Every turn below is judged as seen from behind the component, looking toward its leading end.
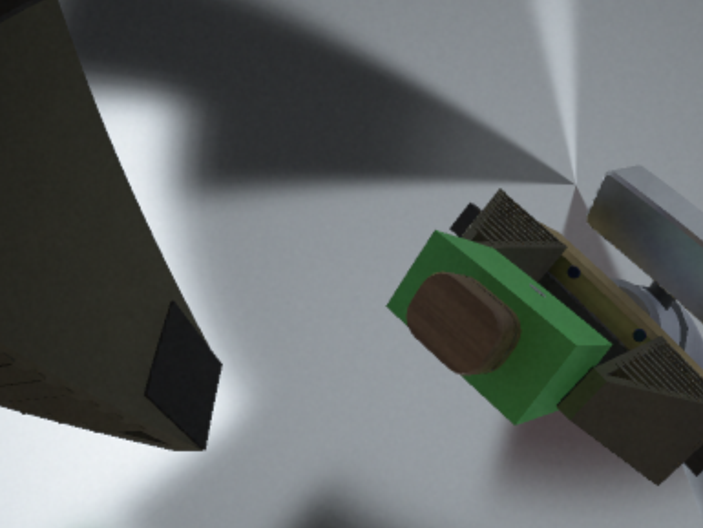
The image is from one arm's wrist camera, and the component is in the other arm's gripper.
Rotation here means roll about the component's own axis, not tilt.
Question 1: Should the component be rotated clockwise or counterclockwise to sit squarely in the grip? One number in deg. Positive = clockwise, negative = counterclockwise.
-5
